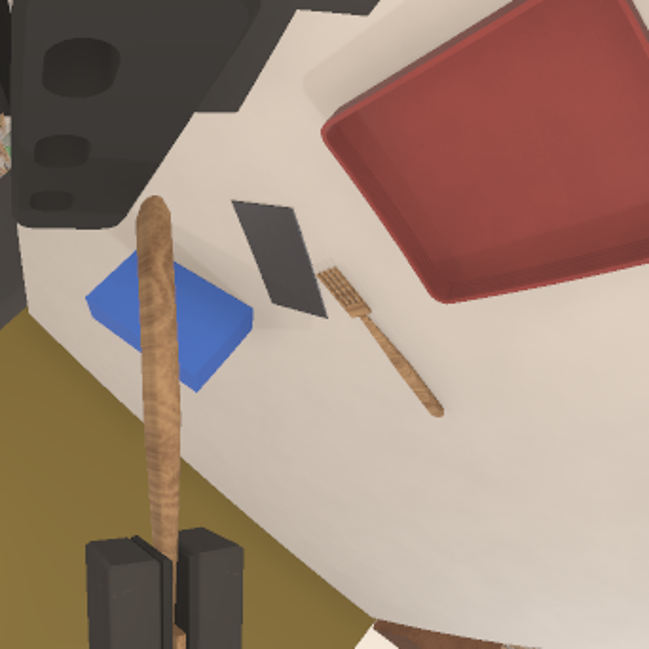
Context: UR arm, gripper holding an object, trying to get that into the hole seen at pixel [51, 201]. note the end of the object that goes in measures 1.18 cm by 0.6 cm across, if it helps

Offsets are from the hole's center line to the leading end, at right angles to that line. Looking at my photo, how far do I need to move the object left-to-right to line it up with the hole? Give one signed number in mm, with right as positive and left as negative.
-23.8 mm
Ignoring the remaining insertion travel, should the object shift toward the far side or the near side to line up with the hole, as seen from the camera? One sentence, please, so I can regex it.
It should shift toward the far side.
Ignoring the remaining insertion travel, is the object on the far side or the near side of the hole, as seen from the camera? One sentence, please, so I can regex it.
It is on the near side.
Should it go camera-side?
No.
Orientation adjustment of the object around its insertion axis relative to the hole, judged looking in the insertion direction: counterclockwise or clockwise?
counterclockwise
